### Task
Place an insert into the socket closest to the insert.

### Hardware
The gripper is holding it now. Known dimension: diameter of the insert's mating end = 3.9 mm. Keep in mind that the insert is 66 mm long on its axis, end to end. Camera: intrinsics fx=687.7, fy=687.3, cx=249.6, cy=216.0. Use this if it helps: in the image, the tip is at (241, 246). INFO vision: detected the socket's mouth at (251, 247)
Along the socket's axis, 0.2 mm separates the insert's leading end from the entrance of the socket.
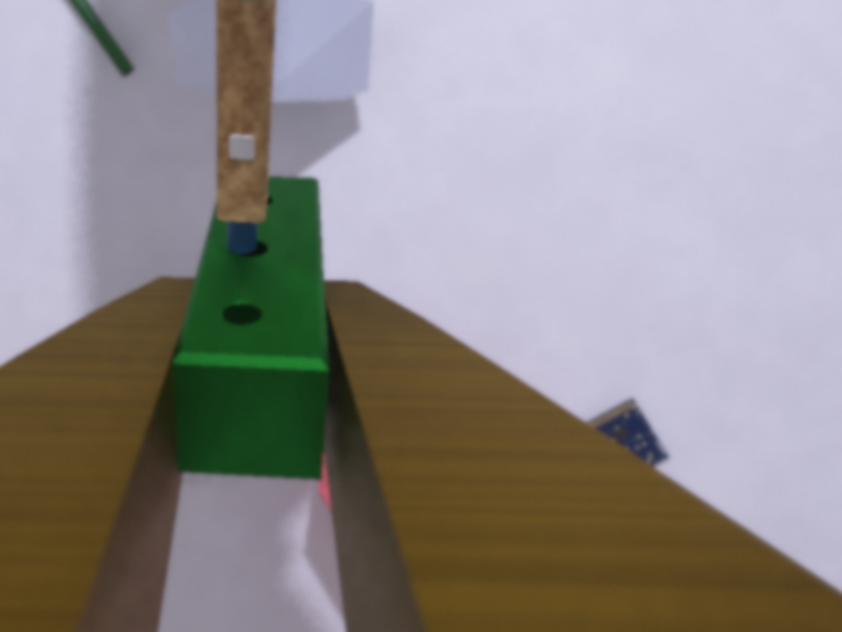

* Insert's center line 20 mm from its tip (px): (244, 101)
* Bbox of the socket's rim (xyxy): [234, 240, 268, 256]
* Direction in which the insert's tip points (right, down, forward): [-0.02, 0.89, 0.45]
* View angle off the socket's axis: 62°
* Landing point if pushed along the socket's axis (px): (241, 247)
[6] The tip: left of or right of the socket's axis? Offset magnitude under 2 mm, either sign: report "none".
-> none
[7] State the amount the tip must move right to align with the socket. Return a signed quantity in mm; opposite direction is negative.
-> 1.3
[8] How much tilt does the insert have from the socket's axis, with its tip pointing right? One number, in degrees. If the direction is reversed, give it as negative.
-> -1
